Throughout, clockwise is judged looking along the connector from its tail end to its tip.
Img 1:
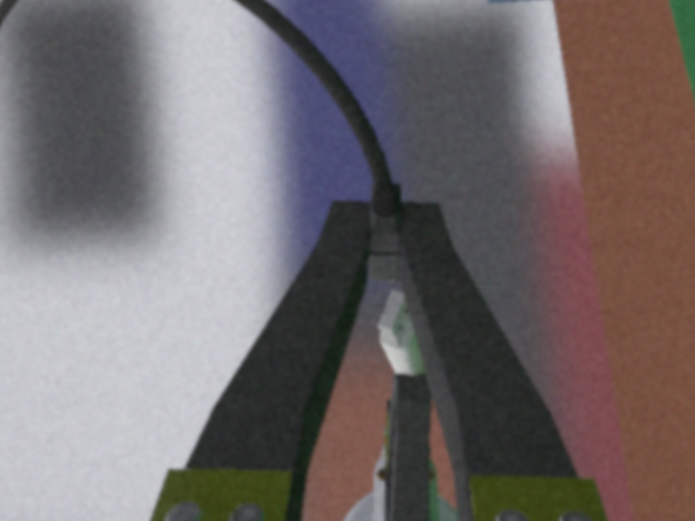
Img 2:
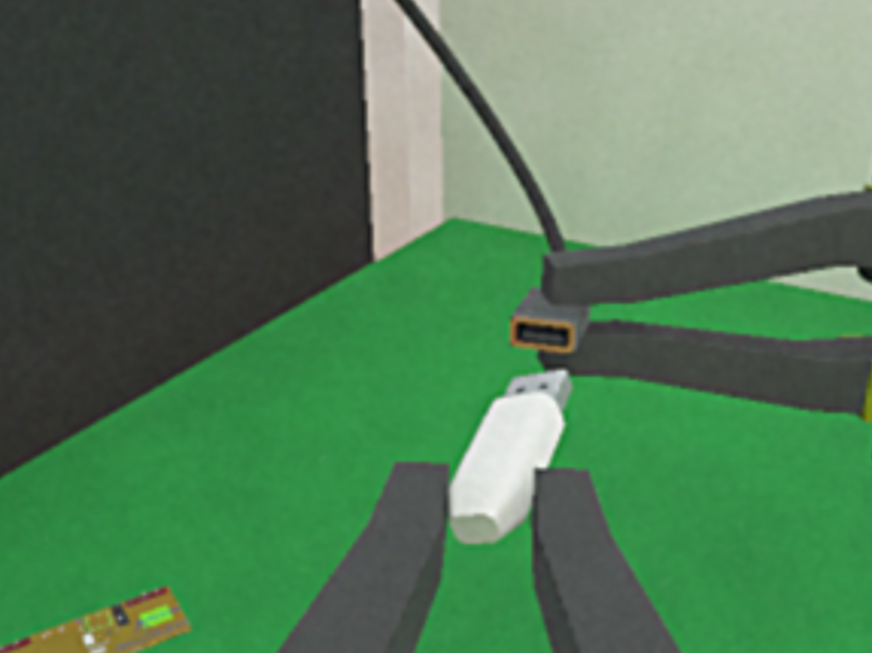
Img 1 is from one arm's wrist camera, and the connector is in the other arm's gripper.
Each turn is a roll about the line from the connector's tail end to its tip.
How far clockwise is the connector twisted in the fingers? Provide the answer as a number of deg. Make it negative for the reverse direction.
-23
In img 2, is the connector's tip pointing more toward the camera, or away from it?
Away
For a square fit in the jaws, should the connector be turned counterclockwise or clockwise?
Clockwise
